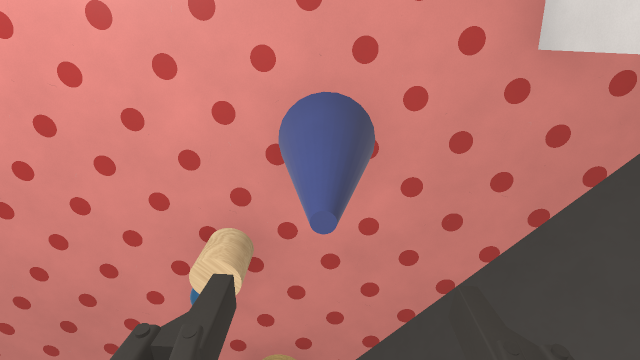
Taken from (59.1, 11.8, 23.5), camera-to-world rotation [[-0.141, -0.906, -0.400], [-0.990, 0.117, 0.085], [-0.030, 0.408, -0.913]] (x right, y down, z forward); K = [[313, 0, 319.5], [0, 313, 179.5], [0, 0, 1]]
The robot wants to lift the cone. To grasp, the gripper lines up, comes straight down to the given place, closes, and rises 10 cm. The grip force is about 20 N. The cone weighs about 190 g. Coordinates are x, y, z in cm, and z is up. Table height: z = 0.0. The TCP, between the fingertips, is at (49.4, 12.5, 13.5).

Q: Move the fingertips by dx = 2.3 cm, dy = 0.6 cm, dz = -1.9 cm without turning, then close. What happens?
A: It's held firmly, and lifts cleanly.

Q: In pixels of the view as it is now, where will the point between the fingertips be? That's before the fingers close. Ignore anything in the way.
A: (322, 227)

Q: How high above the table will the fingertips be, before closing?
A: 11.6 cm
